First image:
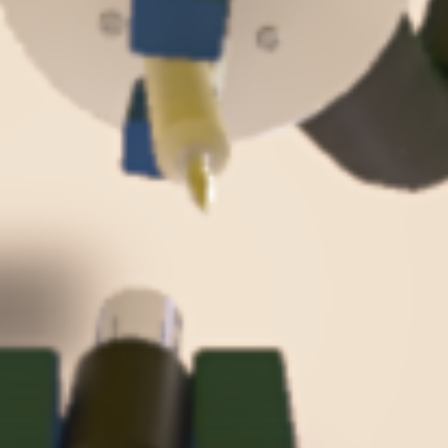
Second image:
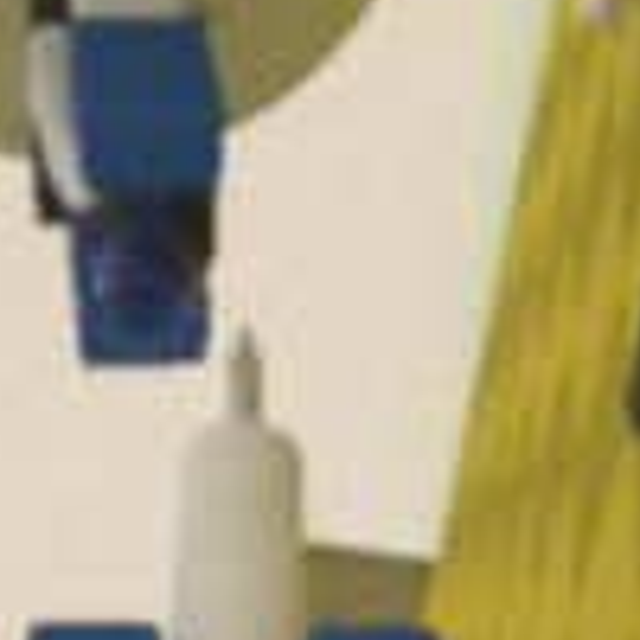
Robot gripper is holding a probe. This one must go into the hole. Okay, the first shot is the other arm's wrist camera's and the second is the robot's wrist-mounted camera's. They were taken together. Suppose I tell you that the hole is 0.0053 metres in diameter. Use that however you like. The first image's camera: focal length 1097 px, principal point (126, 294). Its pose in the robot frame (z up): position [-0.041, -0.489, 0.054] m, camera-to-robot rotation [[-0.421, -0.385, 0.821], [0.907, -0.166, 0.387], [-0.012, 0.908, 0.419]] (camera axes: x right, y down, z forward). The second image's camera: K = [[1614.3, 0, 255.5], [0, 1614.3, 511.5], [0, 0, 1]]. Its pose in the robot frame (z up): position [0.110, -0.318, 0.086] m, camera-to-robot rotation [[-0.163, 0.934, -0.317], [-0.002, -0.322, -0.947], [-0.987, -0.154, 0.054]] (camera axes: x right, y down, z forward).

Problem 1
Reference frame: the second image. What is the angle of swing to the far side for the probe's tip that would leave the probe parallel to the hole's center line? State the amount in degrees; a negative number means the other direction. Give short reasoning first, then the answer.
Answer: Tip at (246, 325)
20 mm back along its center line: (239, 517)
If it were straight, that would be at (243, 493)
The difference has a component of 25.0 px to the far side
At about 10.64 px/mm, that's 25.0 / 10.64 = 2.3 mm
Its back end leans asin(2.3 / 20) = 7° that way, so its tip points to the near side
=> 7
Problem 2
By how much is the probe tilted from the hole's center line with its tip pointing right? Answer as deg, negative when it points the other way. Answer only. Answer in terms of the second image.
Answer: 0
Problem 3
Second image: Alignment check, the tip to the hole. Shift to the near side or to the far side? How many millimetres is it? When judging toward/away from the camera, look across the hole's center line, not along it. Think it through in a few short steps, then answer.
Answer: The second image: tip at (246, 325), hole at (145, 316)
The first image: tip at (204, 212), hole at (140, 322)
Let g be the gap along the axis, d the offset away from the second image's camera, and s the offset to the right in the second image
s ≈ 8.3 mm
In the second image it looks -0.1 mm out along the axis: 0.58 g + 0.82 d - 0.04 s = -0.1
In the first image it looks 5.4 mm across the axis (right is positive): -1.0 d - 0.09 s = 5.4
Solving: g = 9.1 mm, d = -6.1 mm
=> Far side, 6.1 mm
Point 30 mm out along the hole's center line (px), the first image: (156, 189)
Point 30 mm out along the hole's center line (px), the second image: (122, 558)
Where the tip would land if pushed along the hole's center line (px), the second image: (247, 261)
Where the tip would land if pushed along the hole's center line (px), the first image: (202, 256)
